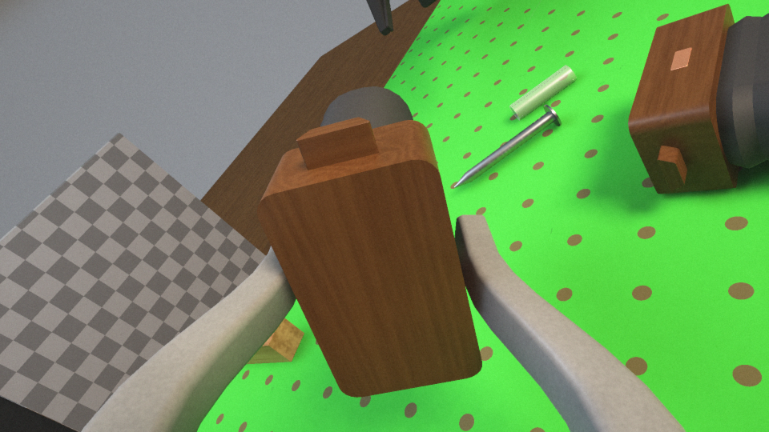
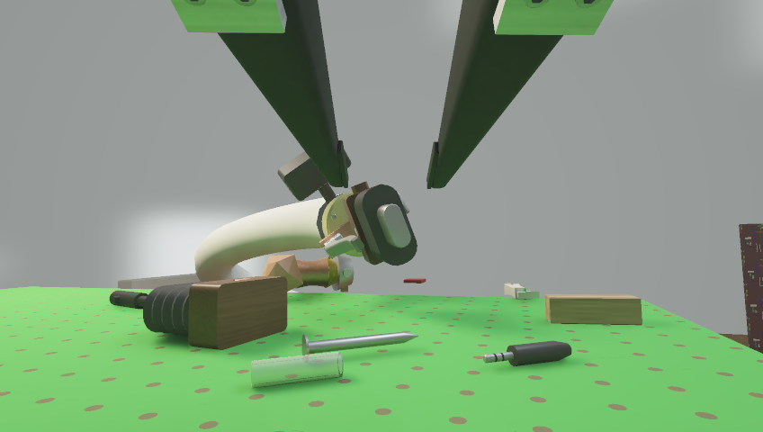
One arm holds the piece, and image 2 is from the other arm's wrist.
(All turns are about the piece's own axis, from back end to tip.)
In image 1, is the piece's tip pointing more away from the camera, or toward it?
away
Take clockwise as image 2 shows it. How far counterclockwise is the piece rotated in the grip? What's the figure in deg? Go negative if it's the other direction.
-15
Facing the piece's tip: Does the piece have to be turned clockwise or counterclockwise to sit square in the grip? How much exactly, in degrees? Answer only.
15° counterclockwise
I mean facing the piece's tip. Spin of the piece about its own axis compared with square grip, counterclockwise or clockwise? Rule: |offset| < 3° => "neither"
clockwise
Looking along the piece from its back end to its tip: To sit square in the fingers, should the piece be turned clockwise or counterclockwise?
clockwise
